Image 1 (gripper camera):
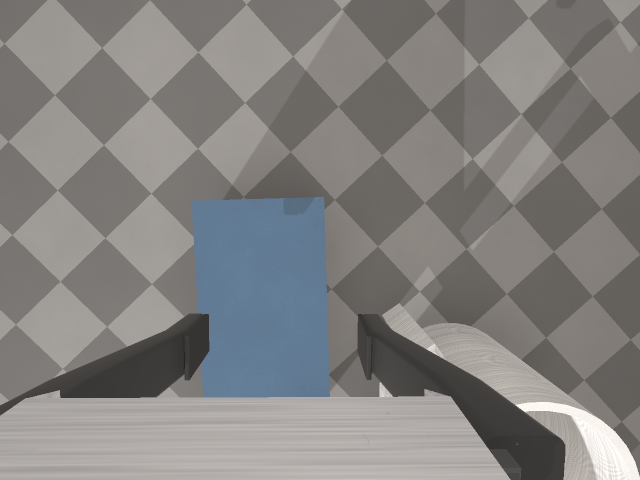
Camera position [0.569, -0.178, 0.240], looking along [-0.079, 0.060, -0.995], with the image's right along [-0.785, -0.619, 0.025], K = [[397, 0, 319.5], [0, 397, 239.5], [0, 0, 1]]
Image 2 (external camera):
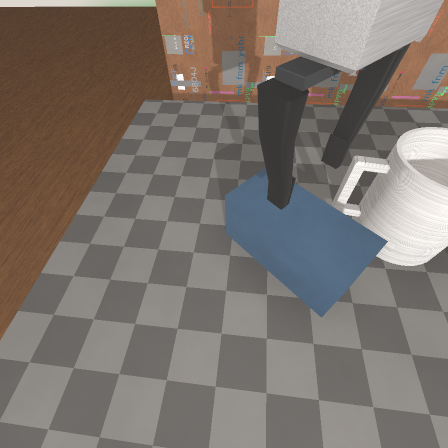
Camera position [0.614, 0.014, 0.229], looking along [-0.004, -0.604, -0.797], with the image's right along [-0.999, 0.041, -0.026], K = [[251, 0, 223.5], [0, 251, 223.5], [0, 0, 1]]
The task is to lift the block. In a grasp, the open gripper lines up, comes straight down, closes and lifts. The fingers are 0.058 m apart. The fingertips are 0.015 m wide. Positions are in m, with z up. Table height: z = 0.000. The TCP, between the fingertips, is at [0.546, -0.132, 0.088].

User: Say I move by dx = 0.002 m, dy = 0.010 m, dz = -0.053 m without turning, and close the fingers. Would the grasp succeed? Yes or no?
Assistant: No

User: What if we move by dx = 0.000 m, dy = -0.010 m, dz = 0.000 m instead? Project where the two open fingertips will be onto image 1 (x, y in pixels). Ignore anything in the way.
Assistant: [225, 311] and [374, 311]

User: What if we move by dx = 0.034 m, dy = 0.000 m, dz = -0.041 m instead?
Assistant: [173, 262] and [292, 263]

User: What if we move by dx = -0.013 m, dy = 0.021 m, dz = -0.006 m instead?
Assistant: [207, 386] and [348, 385]

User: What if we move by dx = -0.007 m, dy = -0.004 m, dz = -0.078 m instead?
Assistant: [256, 290] and [355, 290]

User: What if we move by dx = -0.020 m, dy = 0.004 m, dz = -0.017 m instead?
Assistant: [249, 354] and [381, 354]

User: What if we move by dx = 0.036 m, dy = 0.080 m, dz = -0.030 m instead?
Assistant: [62, 396] and [186, 395]

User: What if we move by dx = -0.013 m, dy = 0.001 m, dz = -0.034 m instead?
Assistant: [247, 327] and [368, 327]
